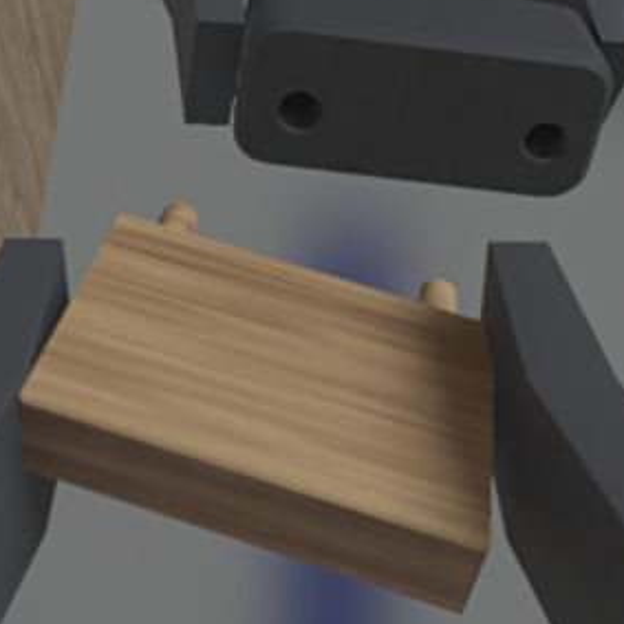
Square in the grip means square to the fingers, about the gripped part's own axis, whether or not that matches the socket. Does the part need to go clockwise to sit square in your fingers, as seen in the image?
No
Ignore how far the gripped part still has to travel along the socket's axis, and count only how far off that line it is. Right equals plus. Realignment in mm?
17.0 mm
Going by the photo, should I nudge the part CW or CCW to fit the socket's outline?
Nudge it 3.5° CCW.
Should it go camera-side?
Yes.
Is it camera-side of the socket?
No.
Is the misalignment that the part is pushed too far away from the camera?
Yes
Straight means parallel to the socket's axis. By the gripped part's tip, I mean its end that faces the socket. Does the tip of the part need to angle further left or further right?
Further left
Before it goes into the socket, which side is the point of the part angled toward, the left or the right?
It's angled toward the right.
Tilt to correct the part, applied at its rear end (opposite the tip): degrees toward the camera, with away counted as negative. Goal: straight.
-3.6°
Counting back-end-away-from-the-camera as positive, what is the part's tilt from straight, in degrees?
-3.6 degrees
